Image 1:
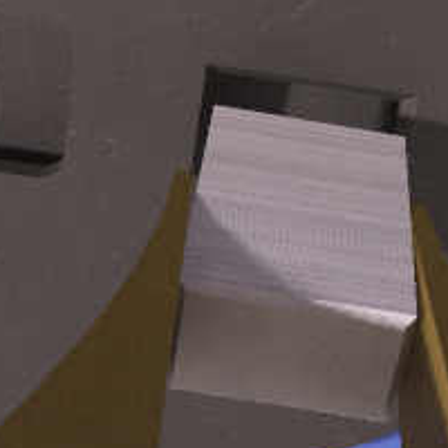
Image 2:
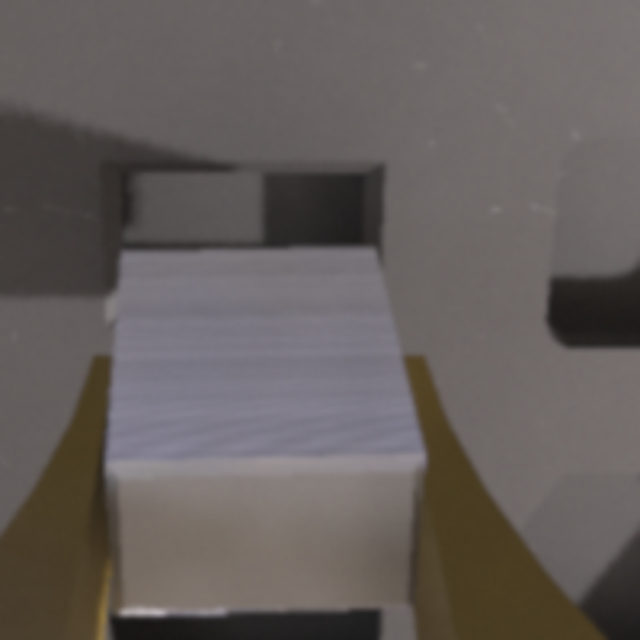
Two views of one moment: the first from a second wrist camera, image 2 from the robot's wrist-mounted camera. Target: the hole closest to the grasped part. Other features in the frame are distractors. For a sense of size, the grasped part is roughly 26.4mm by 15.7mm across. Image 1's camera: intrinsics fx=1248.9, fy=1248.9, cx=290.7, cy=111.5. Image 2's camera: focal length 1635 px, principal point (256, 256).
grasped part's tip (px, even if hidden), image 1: (300, 165)
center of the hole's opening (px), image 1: (302, 140)
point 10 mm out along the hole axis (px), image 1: (302, 176)
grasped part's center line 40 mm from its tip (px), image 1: (286, 352)
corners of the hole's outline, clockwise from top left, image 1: (219, 77), (403, 105), (380, 199), (203, 173)
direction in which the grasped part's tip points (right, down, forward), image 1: [0.04, -0.49, 0.87]
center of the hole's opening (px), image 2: (242, 246)
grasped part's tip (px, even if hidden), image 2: (248, 311)
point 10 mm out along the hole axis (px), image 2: (242, 288)
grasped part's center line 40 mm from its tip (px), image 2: (265, 536)
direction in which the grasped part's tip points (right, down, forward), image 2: [-0.04, -0.44, 0.90]
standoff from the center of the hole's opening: 0.0110 m
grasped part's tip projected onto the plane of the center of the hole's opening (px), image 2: (248, 265)
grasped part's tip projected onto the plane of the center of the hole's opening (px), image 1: (300, 126)
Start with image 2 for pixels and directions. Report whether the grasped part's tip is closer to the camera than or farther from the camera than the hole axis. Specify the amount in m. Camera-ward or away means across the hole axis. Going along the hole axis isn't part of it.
farther, 0.0023 m
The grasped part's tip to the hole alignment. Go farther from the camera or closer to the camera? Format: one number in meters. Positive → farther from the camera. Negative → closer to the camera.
-0.0023
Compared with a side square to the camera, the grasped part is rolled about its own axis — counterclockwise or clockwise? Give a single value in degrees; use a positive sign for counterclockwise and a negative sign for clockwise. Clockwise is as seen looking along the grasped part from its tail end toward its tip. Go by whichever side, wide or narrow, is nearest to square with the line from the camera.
-4
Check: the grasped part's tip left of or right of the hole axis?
right
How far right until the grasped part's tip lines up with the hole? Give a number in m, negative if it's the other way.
-0.0007
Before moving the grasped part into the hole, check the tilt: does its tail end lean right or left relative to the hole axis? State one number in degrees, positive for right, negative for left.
2
